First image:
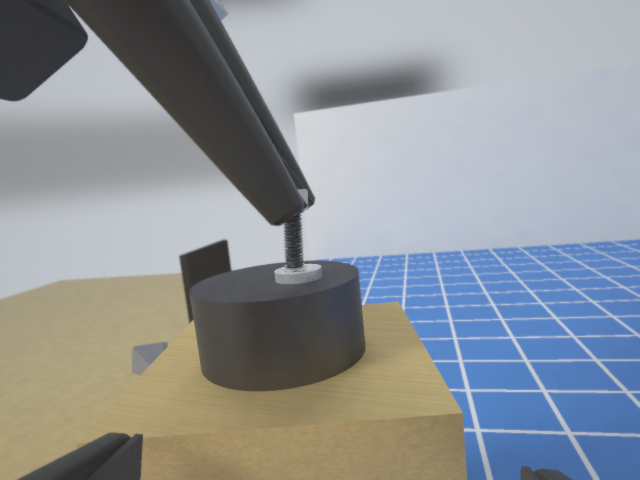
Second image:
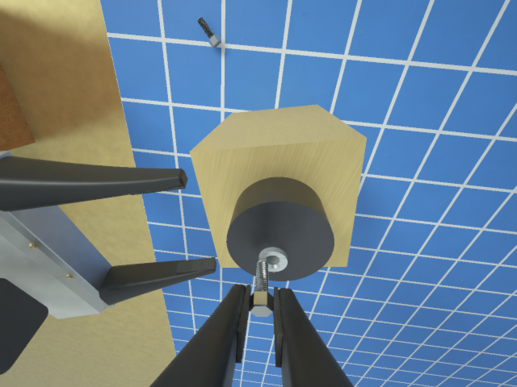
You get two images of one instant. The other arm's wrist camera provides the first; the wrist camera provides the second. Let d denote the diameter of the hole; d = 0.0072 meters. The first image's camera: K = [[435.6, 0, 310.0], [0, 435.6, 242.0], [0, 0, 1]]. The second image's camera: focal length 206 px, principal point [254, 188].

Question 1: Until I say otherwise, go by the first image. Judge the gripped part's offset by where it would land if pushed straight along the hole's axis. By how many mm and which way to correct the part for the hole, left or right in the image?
1.0 mm right
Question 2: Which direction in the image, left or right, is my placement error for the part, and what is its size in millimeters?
Left, 1.0 mm
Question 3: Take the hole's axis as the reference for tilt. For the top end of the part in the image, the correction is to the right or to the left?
left
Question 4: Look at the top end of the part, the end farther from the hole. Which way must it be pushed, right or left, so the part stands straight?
Left
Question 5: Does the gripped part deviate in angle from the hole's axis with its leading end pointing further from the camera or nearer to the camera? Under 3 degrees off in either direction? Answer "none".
none
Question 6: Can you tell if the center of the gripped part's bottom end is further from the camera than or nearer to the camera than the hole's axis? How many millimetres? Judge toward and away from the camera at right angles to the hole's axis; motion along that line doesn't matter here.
5.1 mm nearer
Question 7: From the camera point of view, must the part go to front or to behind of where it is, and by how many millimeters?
To behind, 5.1 mm
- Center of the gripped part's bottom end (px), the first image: [294, 267]
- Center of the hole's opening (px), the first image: [297, 268]
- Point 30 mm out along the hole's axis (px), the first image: [286, 171]
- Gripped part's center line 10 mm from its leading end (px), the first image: [293, 234]
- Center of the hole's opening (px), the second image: [272, 262]
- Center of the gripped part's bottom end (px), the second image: [262, 263]
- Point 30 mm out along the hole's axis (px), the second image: [272, 324]
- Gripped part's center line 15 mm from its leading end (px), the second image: [261, 292]
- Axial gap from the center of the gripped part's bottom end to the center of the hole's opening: 1.4 mm
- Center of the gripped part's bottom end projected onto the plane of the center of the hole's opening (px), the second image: [262, 261]
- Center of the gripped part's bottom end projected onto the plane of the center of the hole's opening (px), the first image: [295, 272]
